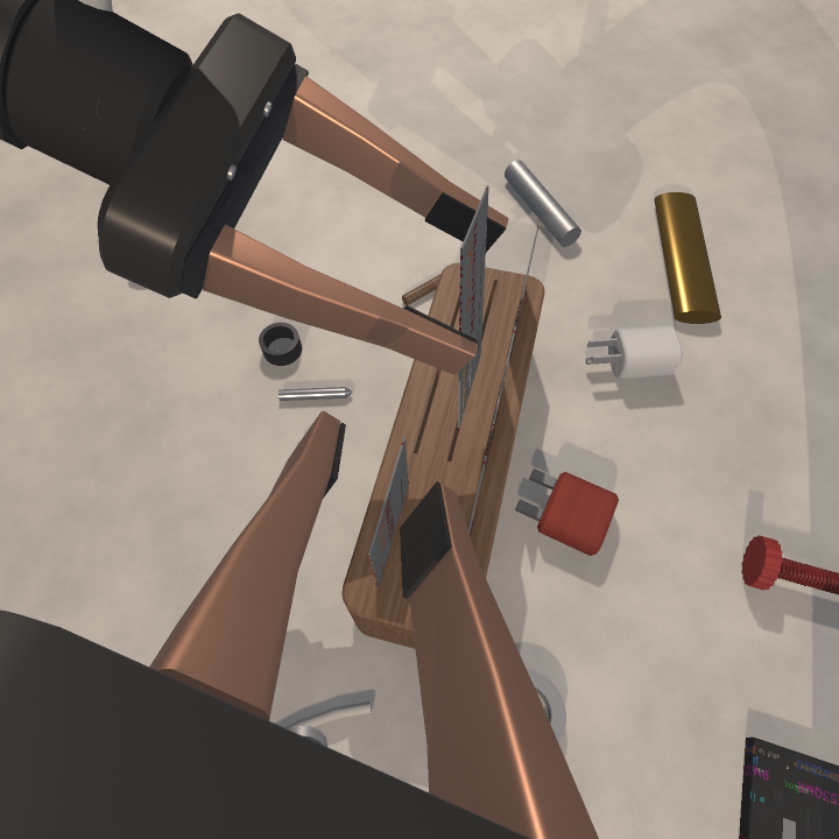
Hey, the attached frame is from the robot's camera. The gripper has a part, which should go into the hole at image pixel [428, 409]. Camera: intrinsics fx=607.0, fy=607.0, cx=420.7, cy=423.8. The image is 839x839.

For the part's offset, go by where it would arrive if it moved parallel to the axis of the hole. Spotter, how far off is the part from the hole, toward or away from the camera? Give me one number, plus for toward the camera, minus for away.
+12 mm
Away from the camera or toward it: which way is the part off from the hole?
toward
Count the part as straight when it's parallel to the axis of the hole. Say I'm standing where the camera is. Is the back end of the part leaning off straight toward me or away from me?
Away
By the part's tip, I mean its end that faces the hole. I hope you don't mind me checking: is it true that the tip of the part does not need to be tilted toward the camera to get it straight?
Yes
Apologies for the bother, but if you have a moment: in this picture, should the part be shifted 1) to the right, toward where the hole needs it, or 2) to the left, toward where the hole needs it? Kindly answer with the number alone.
2
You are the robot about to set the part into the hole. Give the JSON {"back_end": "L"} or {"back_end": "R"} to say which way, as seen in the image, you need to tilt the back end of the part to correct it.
{"back_end": "R"}
